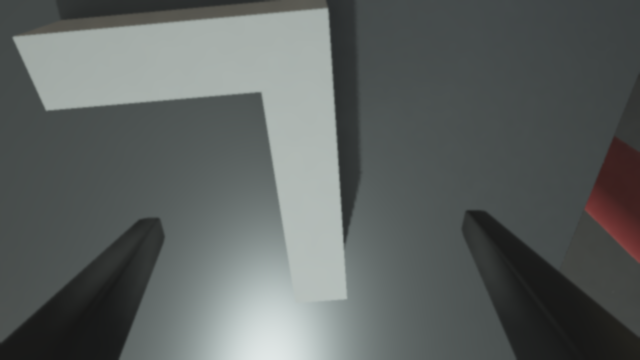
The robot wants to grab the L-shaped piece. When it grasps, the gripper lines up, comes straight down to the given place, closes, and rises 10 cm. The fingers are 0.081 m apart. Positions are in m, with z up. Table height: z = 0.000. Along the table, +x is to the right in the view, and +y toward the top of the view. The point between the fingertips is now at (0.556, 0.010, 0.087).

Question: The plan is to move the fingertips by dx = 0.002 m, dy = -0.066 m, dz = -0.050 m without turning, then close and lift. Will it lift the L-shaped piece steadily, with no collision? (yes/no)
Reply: no

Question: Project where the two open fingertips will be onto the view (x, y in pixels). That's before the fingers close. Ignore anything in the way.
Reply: (230, 273) and (405, 268)

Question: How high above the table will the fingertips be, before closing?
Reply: 0.037 m

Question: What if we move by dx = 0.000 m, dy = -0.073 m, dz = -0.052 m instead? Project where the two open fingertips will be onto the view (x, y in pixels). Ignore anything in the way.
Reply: (227, 282) and (398, 277)

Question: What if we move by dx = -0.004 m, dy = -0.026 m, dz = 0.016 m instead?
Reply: (151, 341) and (451, 332)
